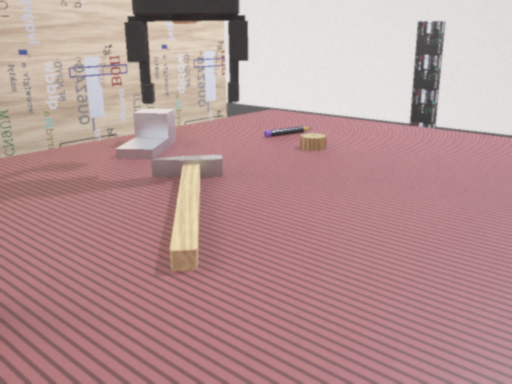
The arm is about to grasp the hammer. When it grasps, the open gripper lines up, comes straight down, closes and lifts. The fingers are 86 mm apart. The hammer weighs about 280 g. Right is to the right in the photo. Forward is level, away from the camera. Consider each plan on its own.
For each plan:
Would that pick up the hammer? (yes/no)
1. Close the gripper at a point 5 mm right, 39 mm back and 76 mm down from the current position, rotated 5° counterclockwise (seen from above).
yes
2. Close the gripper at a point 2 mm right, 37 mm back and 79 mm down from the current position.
yes
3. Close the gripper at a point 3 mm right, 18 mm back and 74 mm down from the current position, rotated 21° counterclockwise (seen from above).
yes
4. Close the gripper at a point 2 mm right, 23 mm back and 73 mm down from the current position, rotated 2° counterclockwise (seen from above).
no
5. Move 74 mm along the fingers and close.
no
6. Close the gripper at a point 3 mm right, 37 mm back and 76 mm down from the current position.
yes
